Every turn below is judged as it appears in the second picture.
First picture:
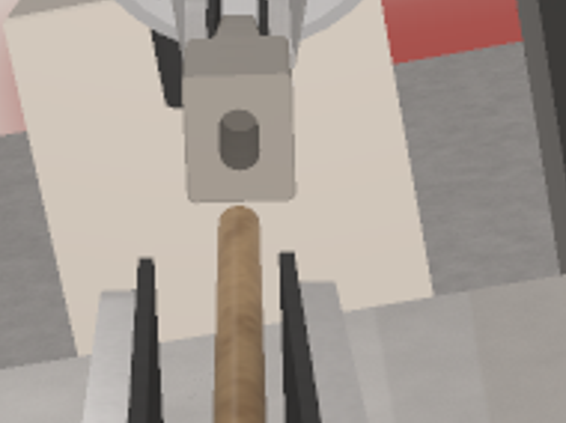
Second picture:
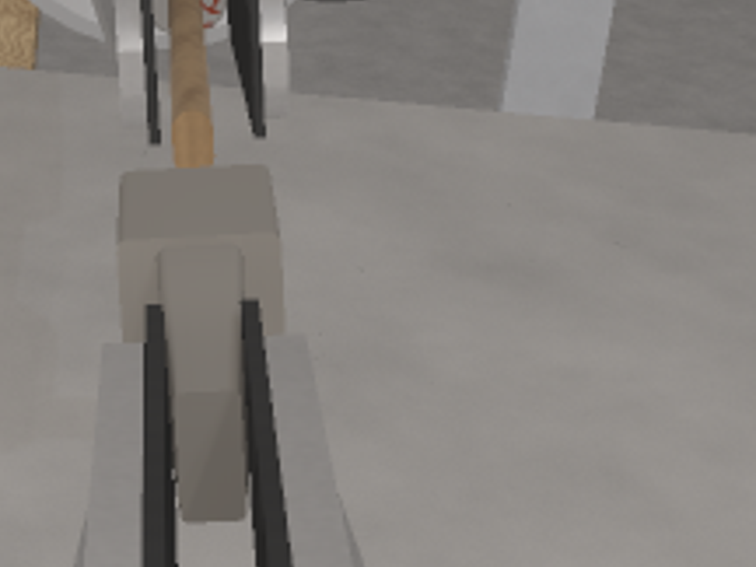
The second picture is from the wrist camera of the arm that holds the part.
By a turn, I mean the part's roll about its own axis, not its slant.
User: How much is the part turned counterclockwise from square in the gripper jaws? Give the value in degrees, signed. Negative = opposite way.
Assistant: 0.0
